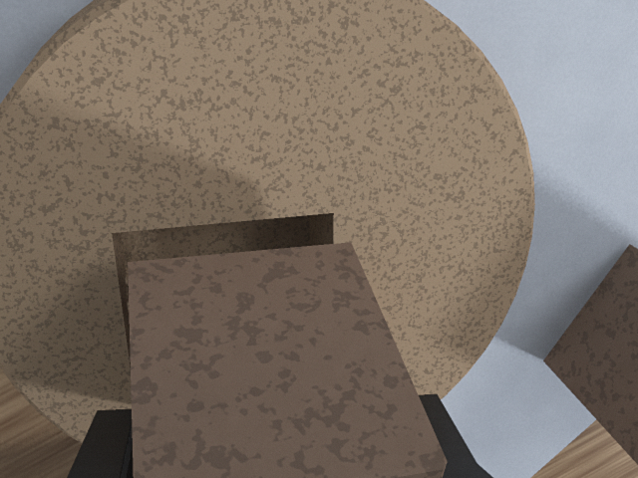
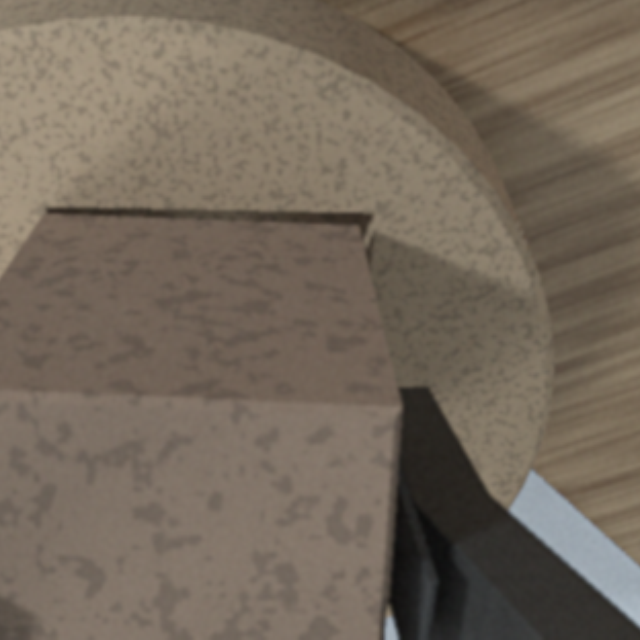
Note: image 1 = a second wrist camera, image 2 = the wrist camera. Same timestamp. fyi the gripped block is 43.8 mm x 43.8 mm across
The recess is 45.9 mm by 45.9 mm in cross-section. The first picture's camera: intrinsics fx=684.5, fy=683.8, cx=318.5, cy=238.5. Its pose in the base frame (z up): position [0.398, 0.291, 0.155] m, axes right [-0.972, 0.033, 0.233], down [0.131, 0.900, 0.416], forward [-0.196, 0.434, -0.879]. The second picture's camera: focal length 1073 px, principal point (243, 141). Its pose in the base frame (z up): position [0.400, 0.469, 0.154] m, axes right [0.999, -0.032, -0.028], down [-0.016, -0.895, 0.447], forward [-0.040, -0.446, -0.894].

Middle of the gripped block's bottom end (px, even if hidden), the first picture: (242, 329)
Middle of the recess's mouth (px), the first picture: (232, 317)
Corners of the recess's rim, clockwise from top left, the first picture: (111, 233), (333, 212), (331, 386), (136, 415)
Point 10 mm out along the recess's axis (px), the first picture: (237, 342)
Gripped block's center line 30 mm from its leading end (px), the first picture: (266, 444)
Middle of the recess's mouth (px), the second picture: (210, 343)
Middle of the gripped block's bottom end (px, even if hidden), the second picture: (197, 363)
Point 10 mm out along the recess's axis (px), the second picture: (207, 387)
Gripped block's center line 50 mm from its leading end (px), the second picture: (162, 585)
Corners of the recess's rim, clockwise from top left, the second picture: (45, 206), (375, 212), (357, 465), (67, 458)
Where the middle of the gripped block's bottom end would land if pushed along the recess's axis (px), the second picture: (199, 342)
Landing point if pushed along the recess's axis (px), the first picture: (239, 317)
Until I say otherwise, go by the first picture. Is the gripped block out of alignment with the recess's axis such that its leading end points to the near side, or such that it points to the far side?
Near side
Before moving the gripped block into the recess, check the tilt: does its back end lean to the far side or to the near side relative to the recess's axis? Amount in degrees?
Far side, 13°
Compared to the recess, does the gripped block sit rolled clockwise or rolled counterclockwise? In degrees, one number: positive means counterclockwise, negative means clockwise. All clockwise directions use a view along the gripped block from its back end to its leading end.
-1
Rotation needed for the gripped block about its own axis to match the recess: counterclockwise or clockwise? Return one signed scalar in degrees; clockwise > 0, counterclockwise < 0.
-1
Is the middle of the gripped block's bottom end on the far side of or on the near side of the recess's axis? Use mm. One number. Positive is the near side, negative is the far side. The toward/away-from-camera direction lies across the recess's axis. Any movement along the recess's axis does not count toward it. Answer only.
0
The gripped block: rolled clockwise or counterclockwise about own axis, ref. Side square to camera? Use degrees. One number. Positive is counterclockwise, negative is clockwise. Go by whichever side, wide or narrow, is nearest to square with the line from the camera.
-8
